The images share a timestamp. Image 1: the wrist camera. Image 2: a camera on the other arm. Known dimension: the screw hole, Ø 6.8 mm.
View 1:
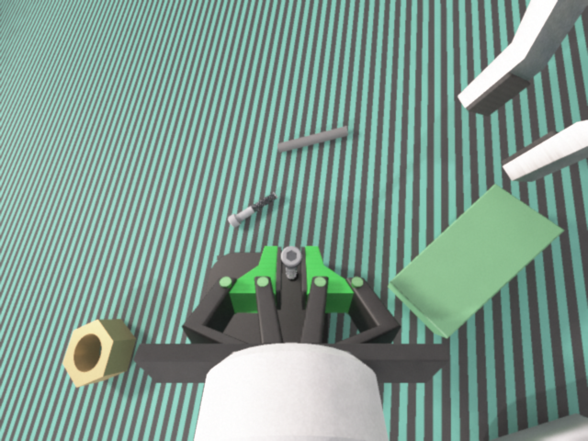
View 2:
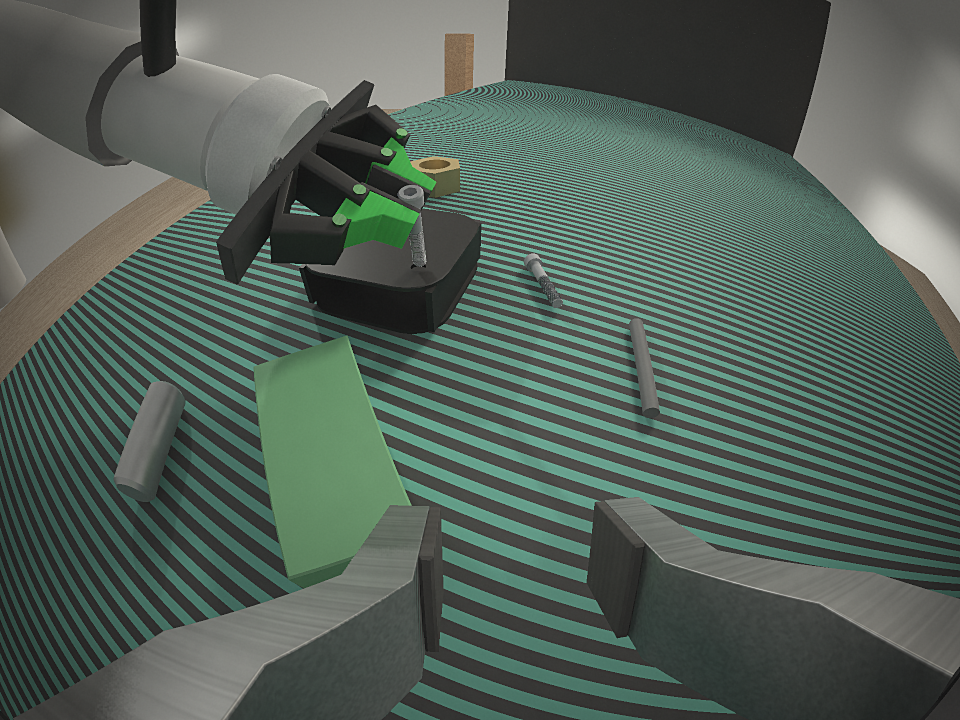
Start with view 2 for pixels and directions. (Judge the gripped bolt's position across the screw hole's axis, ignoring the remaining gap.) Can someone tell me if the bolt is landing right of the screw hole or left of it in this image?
It's landing right of it.

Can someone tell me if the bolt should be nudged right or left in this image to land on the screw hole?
It should be nudged left.

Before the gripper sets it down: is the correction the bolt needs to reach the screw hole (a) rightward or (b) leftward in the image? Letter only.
b

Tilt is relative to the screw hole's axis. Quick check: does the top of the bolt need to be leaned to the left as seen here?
No.

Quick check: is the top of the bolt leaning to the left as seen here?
Yes.

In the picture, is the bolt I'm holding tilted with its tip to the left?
No

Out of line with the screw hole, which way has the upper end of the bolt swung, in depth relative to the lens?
Toward the lens

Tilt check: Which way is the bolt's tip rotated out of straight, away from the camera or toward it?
The tip is rotated 16.7° away from the camera.

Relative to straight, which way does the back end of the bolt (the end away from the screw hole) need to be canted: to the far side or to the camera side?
Far side
